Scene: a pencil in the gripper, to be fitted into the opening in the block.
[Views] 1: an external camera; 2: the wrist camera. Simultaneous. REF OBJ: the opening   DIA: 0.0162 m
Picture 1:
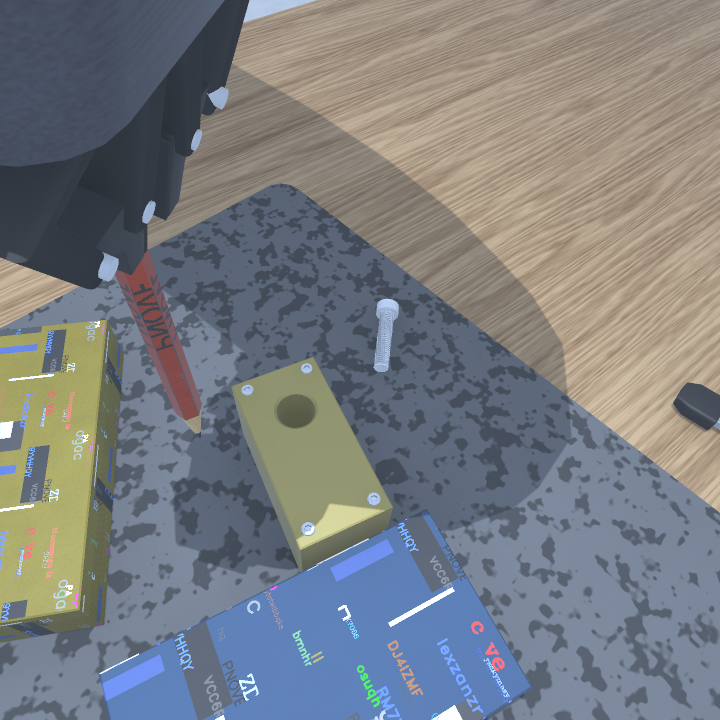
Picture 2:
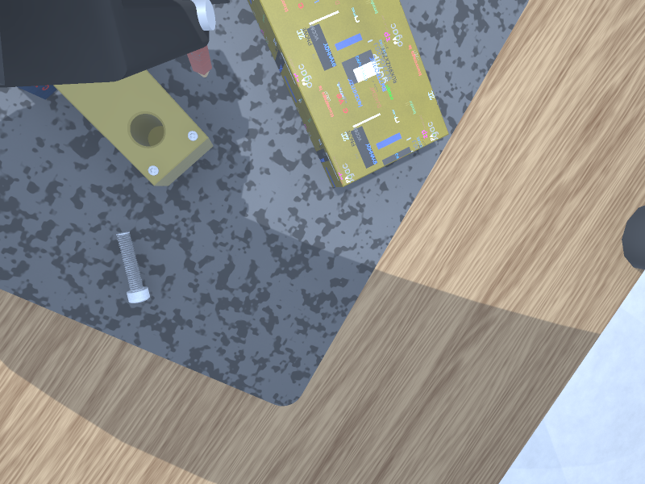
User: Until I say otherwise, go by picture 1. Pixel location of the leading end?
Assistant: [199, 436]

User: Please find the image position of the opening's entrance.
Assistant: [295, 409]

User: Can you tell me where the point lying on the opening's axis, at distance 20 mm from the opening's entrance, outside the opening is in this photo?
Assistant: [293, 383]

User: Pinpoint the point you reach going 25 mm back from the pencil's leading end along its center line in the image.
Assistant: [187, 404]

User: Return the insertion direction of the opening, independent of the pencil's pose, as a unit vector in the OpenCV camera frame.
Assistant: [-0.05, 0.57, 0.82]

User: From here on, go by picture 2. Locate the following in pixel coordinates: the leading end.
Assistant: [205, 77]

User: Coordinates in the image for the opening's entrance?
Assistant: [146, 129]

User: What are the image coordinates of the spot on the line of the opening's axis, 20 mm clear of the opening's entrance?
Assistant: [136, 123]

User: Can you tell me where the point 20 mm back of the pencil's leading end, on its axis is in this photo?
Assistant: [201, 65]

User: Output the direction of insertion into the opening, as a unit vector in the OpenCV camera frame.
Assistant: [-0.22, -0.14, 0.97]

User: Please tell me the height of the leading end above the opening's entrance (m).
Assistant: 0.0057

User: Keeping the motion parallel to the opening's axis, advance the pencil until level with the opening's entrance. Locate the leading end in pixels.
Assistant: [206, 80]

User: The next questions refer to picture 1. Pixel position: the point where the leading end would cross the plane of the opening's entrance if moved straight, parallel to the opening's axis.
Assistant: [202, 443]

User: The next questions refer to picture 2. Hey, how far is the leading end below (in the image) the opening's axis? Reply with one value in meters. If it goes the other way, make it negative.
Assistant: -0.0256

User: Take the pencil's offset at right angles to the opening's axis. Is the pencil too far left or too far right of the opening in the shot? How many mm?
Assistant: Right, 30.2 mm
